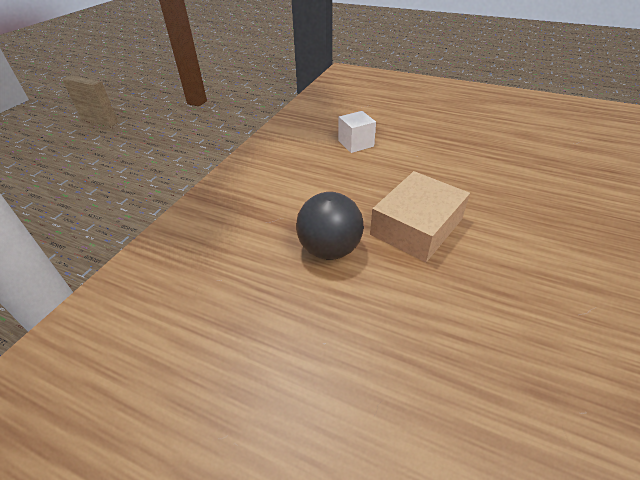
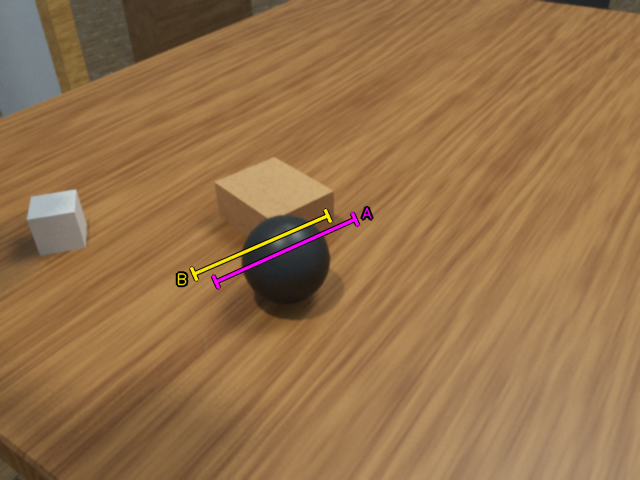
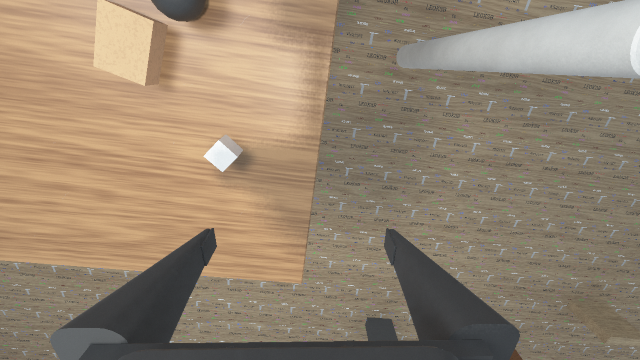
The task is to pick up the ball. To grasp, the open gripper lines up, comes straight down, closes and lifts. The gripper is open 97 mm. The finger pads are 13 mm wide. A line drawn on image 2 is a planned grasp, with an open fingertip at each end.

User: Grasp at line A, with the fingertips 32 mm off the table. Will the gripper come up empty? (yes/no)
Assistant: no
